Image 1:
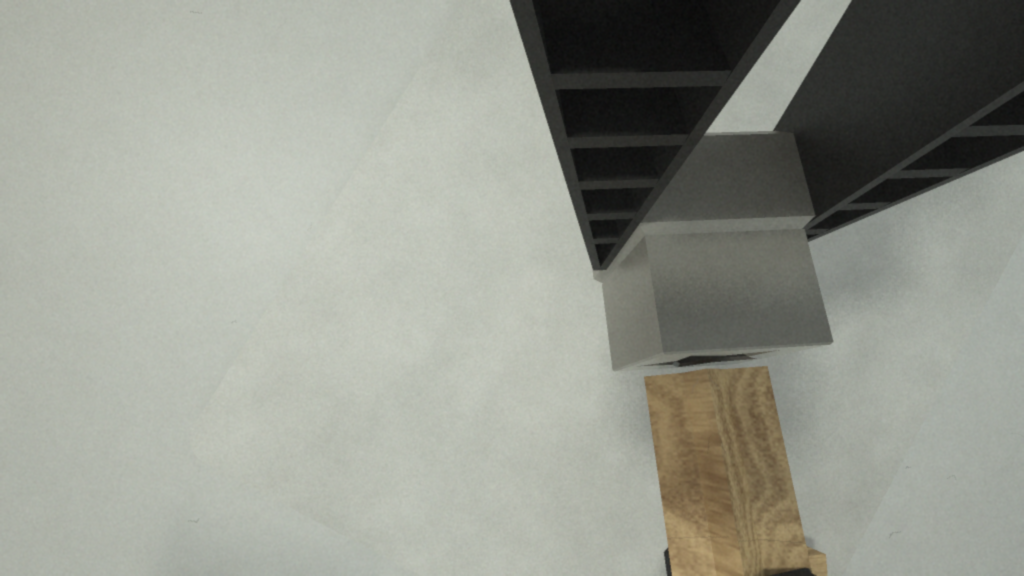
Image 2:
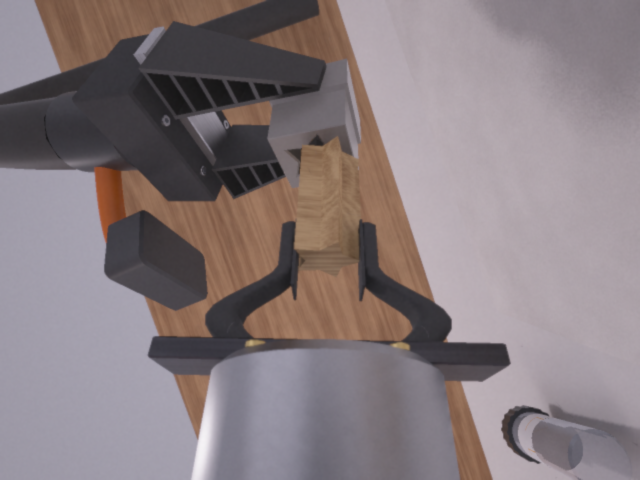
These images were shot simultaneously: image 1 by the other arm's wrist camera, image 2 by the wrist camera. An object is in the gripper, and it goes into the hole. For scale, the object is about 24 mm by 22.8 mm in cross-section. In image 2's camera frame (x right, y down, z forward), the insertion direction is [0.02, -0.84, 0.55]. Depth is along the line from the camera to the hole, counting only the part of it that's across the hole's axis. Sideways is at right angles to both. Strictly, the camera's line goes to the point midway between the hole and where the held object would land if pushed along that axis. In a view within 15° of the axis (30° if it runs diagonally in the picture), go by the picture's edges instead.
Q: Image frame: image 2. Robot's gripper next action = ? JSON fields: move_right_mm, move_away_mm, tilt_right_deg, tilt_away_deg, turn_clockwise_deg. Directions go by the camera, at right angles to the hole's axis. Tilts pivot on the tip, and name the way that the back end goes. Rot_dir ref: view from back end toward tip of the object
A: {"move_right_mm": -4.9, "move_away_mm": 2.8, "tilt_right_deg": 0, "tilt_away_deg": 0, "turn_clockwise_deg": -14}
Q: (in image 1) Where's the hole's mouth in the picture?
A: (706, 360)
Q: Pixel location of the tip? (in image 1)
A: (702, 372)
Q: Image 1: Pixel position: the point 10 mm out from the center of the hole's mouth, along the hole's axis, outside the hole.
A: (715, 410)
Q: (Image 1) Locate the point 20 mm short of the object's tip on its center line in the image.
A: (719, 471)
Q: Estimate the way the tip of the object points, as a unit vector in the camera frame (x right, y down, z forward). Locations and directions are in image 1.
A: [-0.07, -0.96, 0.27]
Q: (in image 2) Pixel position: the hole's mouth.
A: (315, 159)
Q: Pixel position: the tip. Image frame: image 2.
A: (327, 158)
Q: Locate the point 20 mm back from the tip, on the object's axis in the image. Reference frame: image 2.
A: (327, 195)
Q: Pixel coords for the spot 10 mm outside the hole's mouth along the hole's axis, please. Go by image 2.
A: (315, 177)
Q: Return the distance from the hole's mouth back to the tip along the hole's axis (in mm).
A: 2
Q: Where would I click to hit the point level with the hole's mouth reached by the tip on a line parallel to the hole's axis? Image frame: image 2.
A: (327, 155)
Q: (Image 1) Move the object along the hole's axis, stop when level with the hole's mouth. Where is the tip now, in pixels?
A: (700, 362)
